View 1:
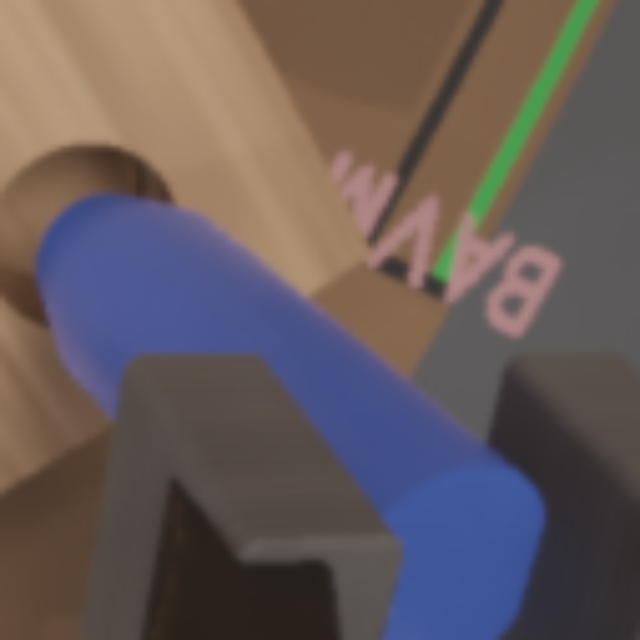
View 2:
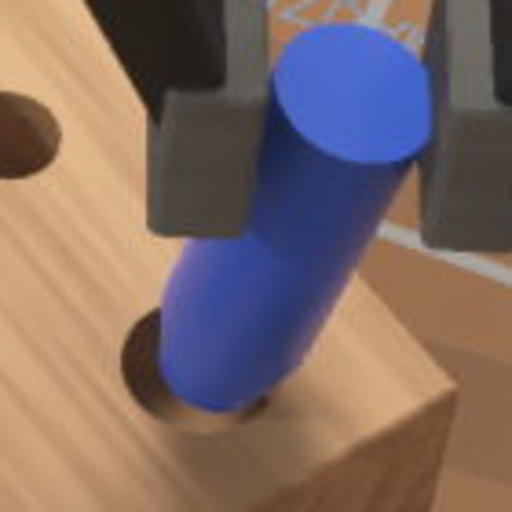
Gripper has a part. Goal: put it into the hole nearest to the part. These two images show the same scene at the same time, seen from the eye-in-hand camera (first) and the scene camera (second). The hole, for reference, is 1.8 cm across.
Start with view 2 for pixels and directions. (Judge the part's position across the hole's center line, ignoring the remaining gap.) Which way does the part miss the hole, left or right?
right

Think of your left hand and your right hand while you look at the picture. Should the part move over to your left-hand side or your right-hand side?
It should move over to the left-hand side.
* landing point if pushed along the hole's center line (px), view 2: x=210, y=373
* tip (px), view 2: x=211, y=367
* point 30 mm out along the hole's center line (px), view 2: x=226, y=208
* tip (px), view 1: x=96, y=255
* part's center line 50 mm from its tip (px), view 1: x=407, y=551
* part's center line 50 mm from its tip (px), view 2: x=344, y=114
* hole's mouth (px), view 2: x=200, y=365
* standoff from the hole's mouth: 1.3 mm
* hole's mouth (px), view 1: x=82, y=238

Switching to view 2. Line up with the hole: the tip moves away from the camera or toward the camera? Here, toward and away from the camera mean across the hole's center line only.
away

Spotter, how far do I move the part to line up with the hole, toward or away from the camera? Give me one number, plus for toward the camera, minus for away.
-0.9 mm
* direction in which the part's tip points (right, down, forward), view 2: [-0.27, 0.55, 0.79]
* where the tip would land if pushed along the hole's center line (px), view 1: x=92, y=250
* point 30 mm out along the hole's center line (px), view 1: x=182, y=388

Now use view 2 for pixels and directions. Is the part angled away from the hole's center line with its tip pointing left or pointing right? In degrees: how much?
left, 11°

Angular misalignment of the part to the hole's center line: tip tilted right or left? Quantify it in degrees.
left, 11°

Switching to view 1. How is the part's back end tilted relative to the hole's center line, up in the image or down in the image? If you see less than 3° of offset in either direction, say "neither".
neither
